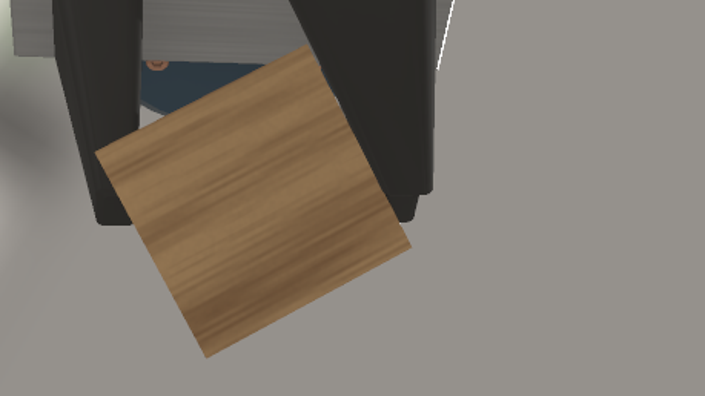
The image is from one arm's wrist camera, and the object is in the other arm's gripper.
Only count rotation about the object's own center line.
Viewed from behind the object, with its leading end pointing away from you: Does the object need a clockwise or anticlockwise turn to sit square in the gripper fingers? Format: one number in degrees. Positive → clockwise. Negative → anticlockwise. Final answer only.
-29
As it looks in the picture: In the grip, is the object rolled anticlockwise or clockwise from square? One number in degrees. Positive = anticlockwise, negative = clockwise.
29
